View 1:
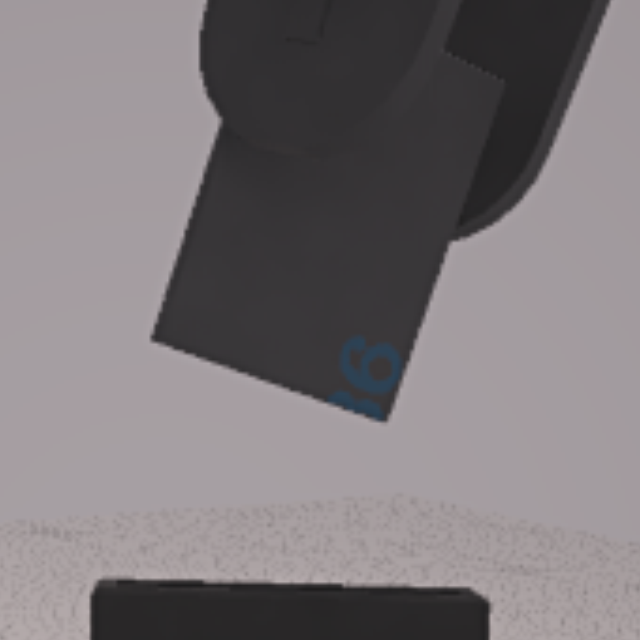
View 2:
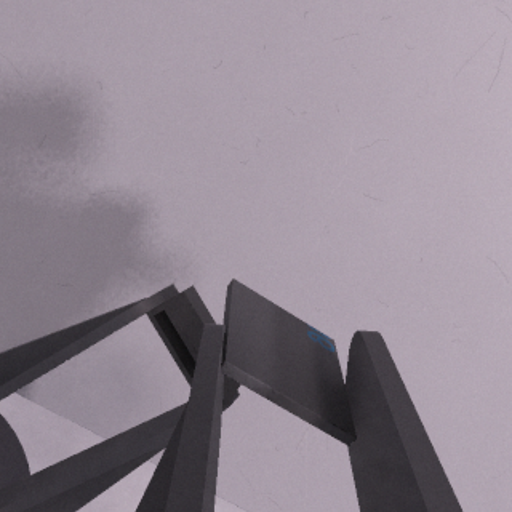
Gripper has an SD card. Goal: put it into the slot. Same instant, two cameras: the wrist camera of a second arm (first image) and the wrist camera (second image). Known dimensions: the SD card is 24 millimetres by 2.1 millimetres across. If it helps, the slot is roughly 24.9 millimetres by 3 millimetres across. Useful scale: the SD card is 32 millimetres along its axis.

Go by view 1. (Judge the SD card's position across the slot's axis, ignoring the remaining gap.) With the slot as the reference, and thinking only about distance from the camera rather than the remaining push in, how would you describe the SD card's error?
Further from the camera than the target

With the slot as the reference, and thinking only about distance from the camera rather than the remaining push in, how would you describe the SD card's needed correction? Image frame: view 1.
Closer to the camera

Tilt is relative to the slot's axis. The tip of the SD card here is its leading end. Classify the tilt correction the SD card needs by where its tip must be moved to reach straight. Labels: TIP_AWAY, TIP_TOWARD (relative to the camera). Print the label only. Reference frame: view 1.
TIP_AWAY

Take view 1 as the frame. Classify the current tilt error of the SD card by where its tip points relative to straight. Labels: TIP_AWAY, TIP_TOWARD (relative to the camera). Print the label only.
TIP_TOWARD

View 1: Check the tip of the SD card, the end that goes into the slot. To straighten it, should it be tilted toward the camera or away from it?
Away from it

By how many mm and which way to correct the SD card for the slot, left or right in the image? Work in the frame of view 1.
2 mm right

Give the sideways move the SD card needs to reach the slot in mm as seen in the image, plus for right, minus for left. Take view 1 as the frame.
+2 mm

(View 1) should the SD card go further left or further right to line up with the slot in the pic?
further right

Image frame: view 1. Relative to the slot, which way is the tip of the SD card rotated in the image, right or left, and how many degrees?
Left, 17 degrees
